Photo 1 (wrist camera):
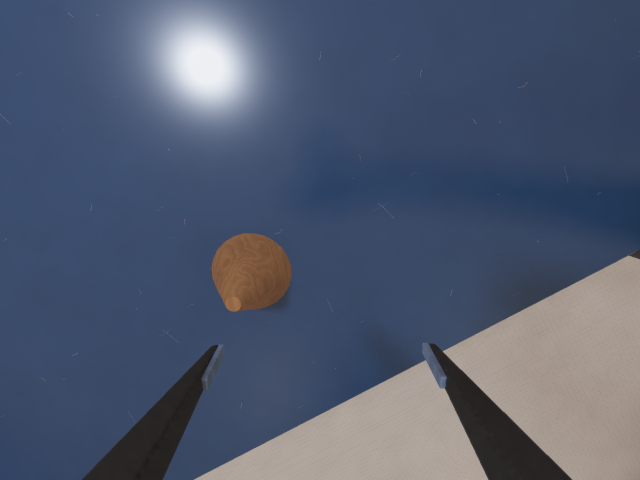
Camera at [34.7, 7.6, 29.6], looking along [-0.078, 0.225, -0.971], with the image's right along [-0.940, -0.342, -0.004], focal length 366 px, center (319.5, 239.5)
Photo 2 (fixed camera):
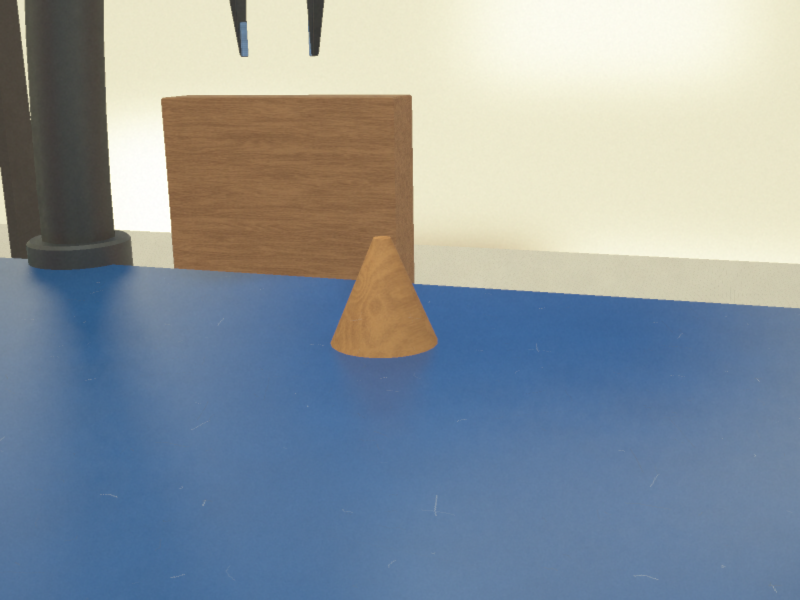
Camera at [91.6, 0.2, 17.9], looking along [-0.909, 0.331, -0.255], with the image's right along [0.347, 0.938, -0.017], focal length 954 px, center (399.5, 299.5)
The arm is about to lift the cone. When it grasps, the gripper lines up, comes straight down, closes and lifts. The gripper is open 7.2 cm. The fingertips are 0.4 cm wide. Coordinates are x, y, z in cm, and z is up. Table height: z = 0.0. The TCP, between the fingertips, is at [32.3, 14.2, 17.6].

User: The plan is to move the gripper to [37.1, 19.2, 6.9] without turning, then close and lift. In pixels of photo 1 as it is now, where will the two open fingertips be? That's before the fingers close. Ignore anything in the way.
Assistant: [175, 306] and [283, 305]

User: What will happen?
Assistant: The fingers miss it, and close on air.

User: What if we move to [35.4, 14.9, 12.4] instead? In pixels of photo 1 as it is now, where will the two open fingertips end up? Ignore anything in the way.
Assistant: [187, 287] and [331, 286]

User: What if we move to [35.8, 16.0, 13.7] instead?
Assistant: [163, 315] and [315, 314]

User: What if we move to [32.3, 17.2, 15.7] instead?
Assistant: [215, 386] and [382, 384]

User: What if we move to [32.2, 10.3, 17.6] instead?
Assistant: [257, 255] and [468, 253]

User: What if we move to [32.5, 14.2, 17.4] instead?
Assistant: [221, 344] and [415, 342]

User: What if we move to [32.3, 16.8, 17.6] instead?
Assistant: [205, 408] and [393, 407]

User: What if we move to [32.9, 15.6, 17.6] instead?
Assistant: [197, 376] and [390, 374]

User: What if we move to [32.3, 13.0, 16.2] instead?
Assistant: [242, 304] and [424, 303]
